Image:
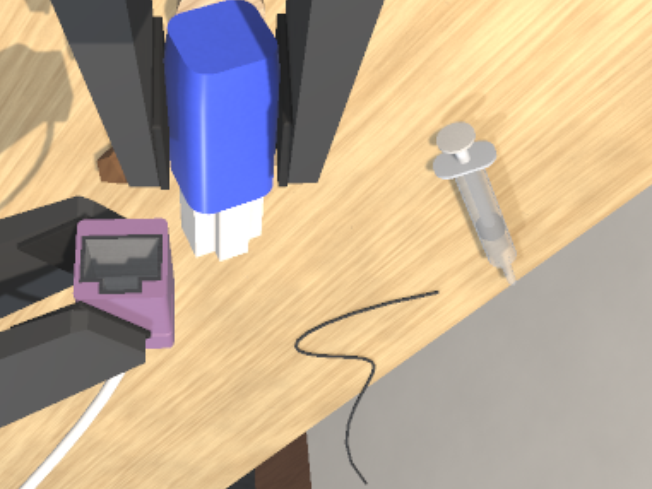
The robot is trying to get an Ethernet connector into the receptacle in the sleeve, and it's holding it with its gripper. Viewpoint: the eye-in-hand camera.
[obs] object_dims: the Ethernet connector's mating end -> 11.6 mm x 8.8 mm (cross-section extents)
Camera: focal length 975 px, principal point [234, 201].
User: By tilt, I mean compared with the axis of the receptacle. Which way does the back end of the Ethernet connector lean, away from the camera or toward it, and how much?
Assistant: Away from the camera, 7 degrees.
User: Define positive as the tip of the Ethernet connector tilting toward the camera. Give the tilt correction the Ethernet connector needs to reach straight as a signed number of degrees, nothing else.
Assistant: -7
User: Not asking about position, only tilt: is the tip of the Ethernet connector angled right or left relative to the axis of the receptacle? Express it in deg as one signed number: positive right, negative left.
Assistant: -2
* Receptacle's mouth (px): [121, 257]
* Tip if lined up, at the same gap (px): [118, 246]
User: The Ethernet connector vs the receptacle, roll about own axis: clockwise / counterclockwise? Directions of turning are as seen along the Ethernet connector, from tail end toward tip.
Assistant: Counterclockwise
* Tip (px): [221, 231]
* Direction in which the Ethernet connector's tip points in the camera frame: [-0.01, 0.60, 0.80]
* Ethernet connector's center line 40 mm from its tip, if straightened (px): [218, 89]
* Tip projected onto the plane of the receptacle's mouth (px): [221, 243]
